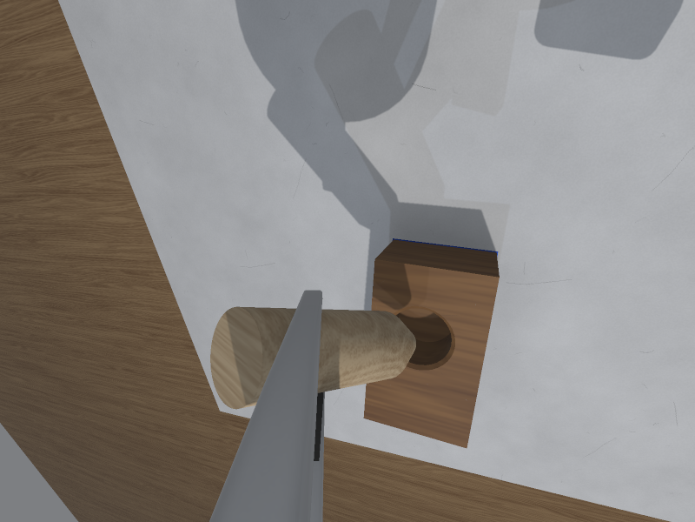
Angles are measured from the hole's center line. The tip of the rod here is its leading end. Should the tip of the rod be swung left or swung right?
It should be swung left.
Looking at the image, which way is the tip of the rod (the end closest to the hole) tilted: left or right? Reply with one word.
right
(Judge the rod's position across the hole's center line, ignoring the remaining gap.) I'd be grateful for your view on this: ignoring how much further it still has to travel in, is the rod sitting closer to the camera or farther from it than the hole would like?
closer
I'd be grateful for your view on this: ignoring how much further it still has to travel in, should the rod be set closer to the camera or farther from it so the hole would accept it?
farther
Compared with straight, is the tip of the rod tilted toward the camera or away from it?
The tip is tilted 14.0° away from the camera.
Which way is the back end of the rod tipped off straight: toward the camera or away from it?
The back end is tipped toward the camera.
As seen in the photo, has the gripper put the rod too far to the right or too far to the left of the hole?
It has put it too far to the left.
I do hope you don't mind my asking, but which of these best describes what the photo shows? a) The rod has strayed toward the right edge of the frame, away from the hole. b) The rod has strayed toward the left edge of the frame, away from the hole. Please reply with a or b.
b
